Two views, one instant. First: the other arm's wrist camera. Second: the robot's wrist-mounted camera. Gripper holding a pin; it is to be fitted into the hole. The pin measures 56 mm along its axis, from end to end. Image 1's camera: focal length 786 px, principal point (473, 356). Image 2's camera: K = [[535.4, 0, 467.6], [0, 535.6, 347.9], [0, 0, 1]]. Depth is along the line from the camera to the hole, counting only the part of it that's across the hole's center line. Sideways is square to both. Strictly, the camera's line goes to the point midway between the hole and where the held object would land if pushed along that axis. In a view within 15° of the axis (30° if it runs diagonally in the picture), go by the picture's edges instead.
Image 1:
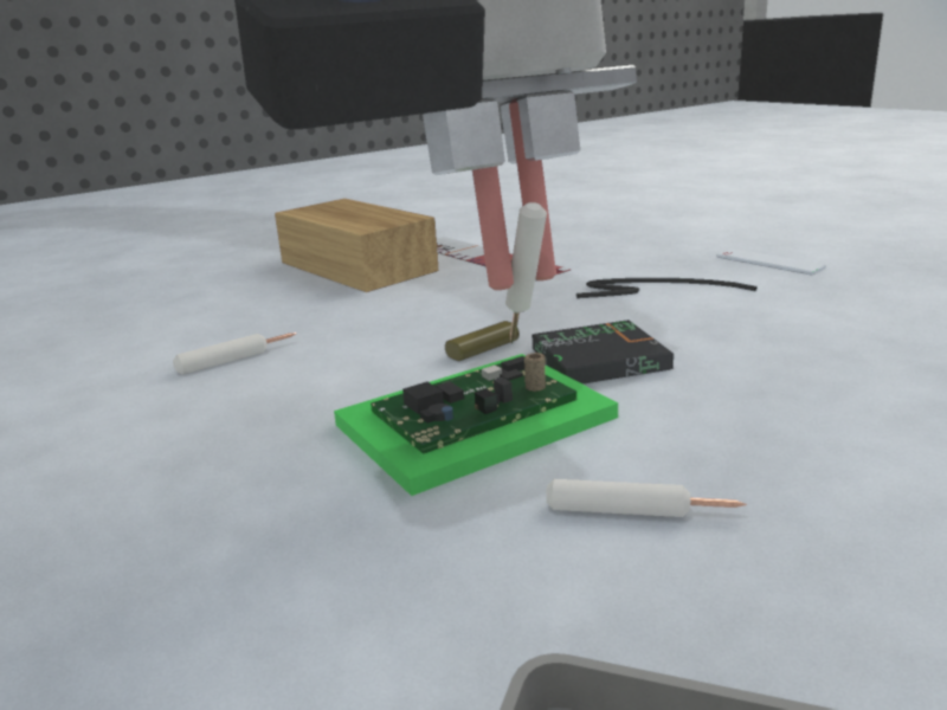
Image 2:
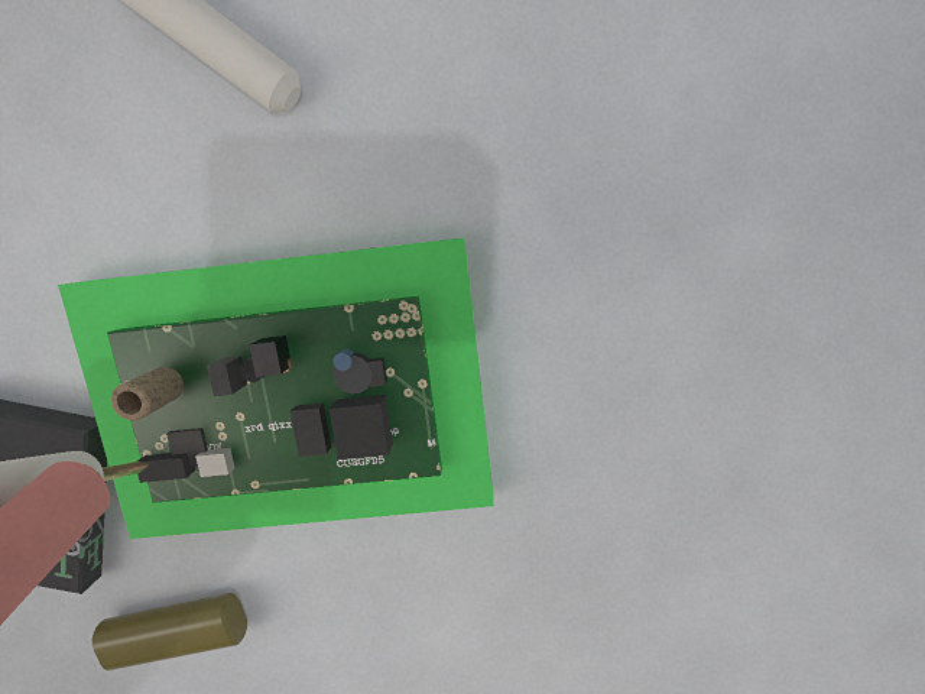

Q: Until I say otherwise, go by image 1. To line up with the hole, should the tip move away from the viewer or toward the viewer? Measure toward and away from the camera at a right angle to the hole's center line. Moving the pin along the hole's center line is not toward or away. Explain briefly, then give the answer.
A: Image 1: tip at (511, 343), hole at (534, 356)
Image 2: tip at (148, 464), hole at (129, 402)
Let g be the gap along the axis, d the offset away from image 1's camera, and s the offset to the right in image 1
s ≈ -8.2 mm
In image 1 it looks 4.9 mm out along the axis: 0.92 g + 0.39 d + 0.01 s = 4.9
In image 2 it looks 11.7 mm across the axis (down is positive): 0.57 d - 0.82 s = 11.7
Solving: g = 1.7 mm, d = 8.7 mm
So: Toward
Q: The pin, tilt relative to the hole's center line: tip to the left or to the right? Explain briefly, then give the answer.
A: Tip at (511, 343)
50 mm back along its center line: (531, 223)
If it were straight, that would be at (506, 208)
The difference has a component of 24.0 px to the right
At about 2.98 px/mm, that's 24.0 / 2.98 = 8.1 mm
Its tail end leans asin(8.1 / 50) = 9° that way, so its tip points to the left
So: Left
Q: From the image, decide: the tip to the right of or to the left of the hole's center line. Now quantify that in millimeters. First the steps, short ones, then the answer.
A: Tip at (511, 343), hole at (534, 356)
Gap along the axis ≈ 1.7 mm
Pushed straight in, it lands at (511, 348)
Its miss has a component of 22.6 px to the left
Scale that way ≈ 2.75 px/mm
Offset = 22.6 / 2.75 = 8.2 mm
So: Left, 8.2 mm
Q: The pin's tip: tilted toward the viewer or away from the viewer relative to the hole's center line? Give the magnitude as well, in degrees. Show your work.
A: If it were straight, the pin would be seen about 68° from end-on
It's seen about 53° from end-on
Its tail end leans 68 - 53 = 15° toward the viewer, so its tip points away from the viewer
So: Away, 15°
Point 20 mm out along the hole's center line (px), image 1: (533, 303)
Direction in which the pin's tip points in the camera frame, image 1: [-0.10, 0.78, 0.62]
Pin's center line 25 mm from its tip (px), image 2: (34, 489)
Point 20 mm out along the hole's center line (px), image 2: (42, 446)
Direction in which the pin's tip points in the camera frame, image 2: [0.04, 0.08, 1.00]
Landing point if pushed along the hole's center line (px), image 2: (153, 460)
